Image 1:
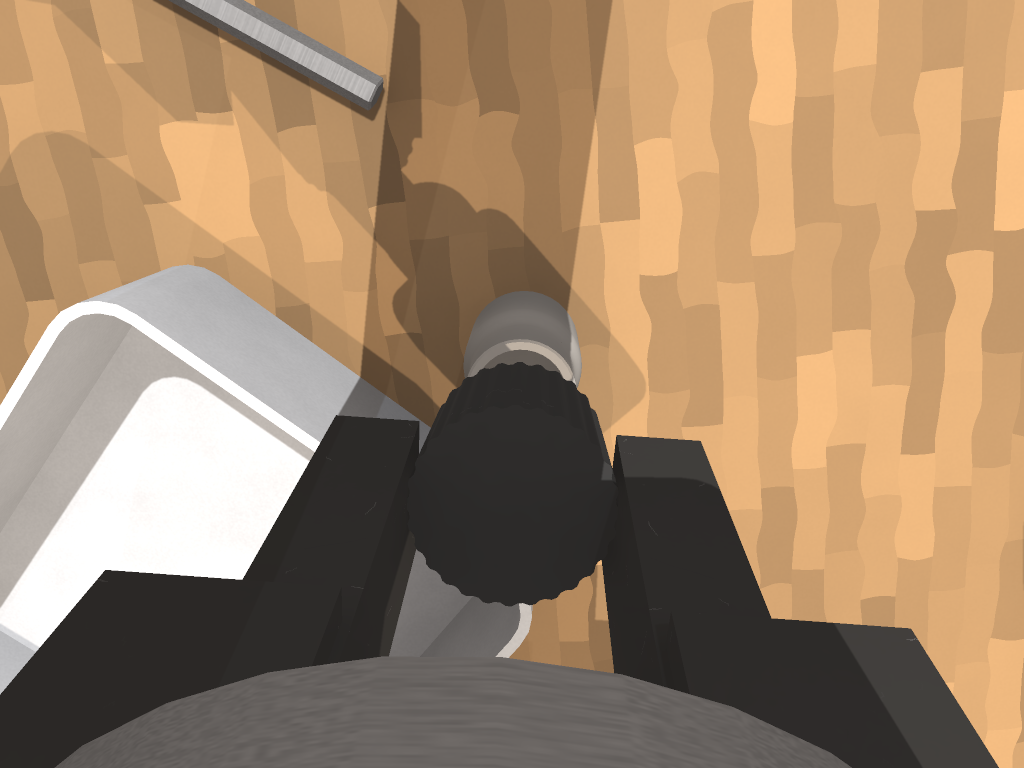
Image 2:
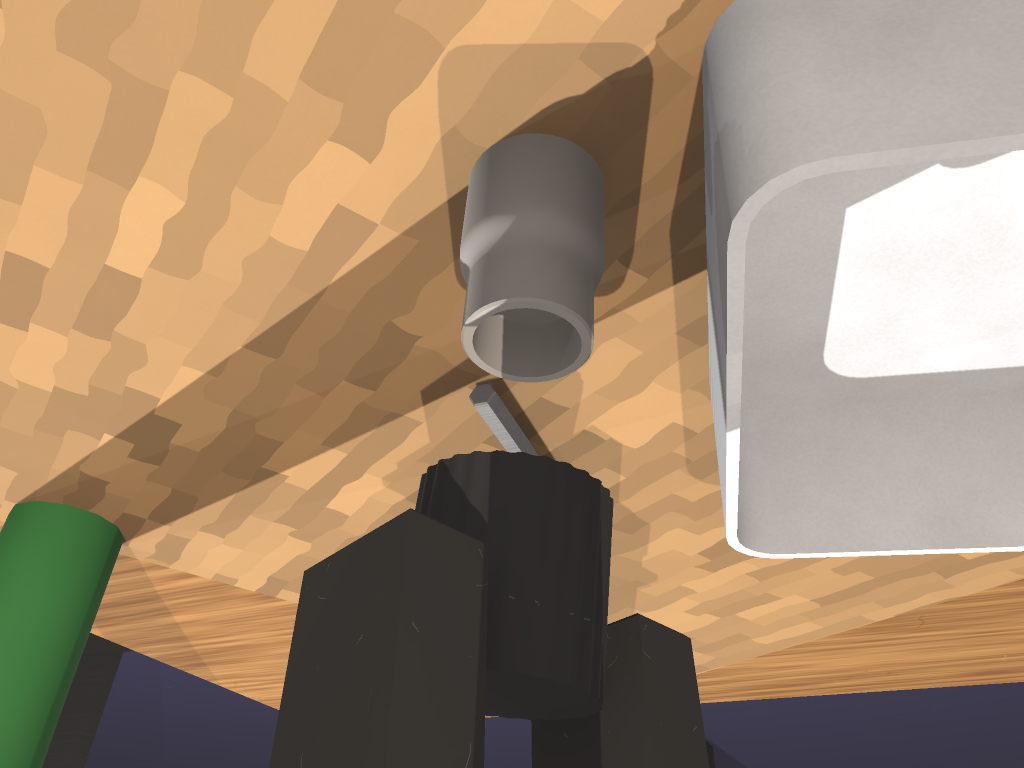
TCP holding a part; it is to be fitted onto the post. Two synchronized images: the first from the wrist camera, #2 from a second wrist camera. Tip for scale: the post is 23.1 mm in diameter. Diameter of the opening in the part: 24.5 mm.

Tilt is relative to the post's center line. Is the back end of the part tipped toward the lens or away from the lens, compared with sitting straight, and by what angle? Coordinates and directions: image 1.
Toward the lens, 5°

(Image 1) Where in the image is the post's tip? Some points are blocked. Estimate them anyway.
[520, 393]

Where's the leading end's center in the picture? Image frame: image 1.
[517, 445]

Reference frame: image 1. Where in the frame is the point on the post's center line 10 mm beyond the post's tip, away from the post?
[519, 409]

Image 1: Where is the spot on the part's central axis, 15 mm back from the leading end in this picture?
[514, 474]

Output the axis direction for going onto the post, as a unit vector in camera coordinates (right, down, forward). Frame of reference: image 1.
[0.03, -0.30, 0.95]

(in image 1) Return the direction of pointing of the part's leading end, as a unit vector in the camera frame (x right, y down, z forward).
[0.03, -0.22, 0.97]

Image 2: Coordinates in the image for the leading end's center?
[516, 496]

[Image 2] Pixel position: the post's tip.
[527, 344]

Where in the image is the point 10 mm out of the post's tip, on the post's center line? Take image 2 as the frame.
[524, 391]

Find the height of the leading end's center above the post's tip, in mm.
29.5 mm

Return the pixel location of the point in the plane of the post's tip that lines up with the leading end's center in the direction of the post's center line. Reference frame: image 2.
[525, 345]

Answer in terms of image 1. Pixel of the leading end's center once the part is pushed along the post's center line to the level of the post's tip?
[520, 392]
